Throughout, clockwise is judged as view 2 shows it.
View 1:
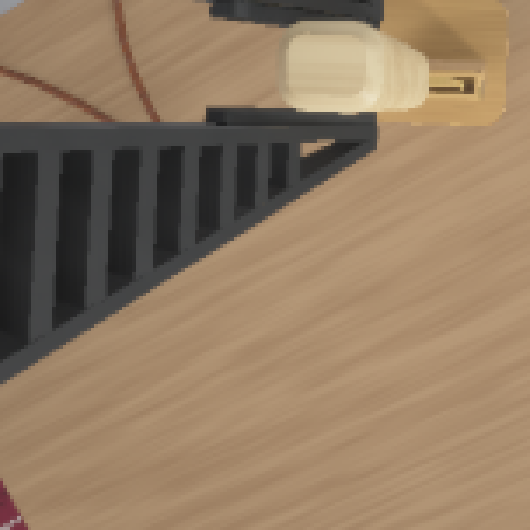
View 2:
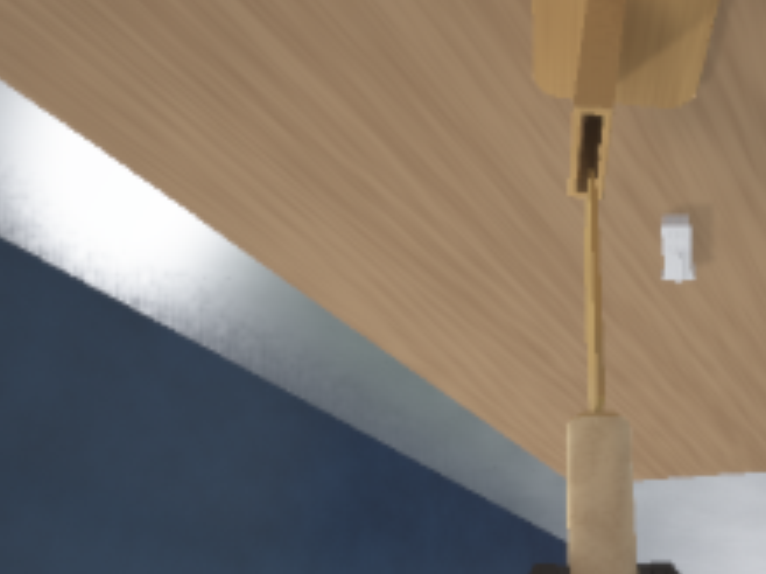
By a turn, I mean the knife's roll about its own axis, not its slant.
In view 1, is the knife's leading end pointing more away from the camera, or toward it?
Away
